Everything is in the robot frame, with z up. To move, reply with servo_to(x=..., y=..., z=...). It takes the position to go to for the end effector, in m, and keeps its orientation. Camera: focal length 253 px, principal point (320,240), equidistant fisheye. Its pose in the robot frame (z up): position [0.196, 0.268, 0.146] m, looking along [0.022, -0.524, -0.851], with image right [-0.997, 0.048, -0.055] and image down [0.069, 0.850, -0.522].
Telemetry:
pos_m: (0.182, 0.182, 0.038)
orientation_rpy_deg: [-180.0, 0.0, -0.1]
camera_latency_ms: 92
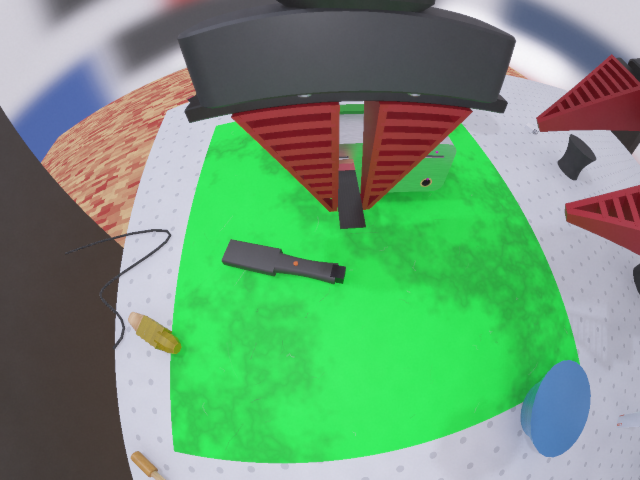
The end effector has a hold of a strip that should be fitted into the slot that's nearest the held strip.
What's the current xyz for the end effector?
(0.182, 0.182, 0.038)
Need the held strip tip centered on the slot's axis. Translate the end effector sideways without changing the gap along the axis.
servo_to(x=0.185, y=0.182, z=0.040)
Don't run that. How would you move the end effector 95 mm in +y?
servo_to(x=0.182, y=0.277, z=0.038)
